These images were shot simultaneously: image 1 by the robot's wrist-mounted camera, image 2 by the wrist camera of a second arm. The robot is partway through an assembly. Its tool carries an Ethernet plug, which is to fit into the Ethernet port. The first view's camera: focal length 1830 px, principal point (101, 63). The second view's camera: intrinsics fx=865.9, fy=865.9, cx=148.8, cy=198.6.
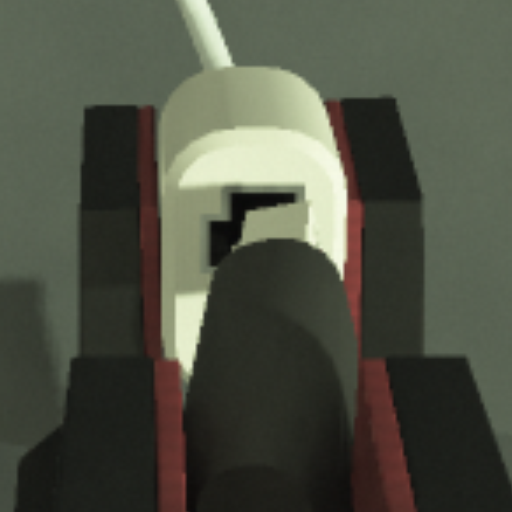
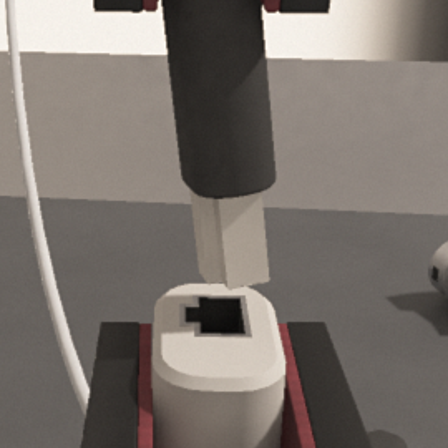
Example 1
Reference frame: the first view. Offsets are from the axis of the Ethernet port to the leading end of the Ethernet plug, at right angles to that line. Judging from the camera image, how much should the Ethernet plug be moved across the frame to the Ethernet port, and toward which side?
2.7 mm toward the left
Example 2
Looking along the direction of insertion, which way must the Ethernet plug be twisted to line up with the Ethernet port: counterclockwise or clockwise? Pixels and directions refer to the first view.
clockwise
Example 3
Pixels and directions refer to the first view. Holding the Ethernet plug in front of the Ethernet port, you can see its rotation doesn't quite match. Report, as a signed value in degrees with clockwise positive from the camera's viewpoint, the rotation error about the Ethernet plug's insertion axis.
-14.0 degrees
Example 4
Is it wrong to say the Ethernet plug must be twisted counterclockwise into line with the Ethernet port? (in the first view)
Yes
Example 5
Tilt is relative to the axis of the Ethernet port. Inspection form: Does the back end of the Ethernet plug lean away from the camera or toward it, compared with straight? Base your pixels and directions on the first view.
The back end leans 4.0° toward the camera.
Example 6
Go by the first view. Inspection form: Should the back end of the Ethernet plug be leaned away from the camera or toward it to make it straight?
The back end should be leaned 4.0° away from the camera.
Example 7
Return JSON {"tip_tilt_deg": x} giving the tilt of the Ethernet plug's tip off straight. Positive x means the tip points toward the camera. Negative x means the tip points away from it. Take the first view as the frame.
{"tip_tilt_deg": -4.0}
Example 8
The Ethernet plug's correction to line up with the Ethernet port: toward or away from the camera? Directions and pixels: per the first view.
Away
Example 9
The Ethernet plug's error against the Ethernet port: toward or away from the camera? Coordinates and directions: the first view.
Toward
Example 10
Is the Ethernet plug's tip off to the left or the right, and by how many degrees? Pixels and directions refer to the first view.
The right, 6.8°
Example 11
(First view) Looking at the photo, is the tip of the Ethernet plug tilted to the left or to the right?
To the right.
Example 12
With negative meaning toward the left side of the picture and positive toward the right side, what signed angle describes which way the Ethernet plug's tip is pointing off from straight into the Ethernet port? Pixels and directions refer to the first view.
+6.8°
